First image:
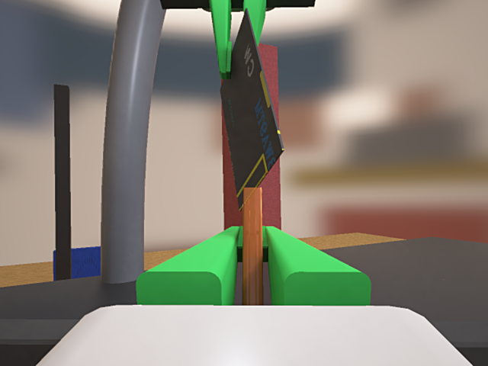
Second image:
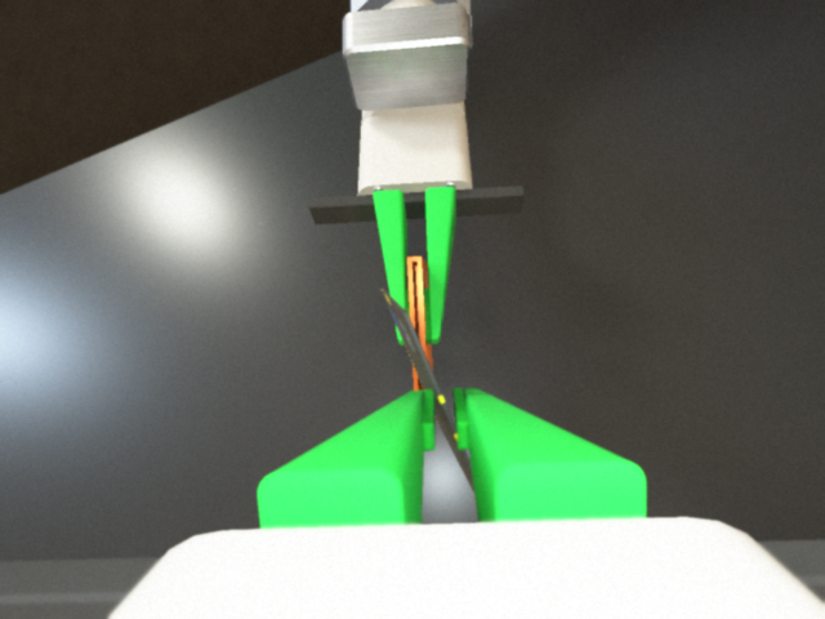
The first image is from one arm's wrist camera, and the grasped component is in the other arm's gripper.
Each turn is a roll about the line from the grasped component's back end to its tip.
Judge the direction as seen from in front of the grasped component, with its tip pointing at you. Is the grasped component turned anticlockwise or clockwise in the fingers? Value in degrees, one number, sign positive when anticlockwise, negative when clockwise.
-19.6
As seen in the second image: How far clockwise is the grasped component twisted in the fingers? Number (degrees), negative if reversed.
-19.6
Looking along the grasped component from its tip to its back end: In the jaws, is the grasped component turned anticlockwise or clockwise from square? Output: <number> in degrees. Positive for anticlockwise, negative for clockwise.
-19.6
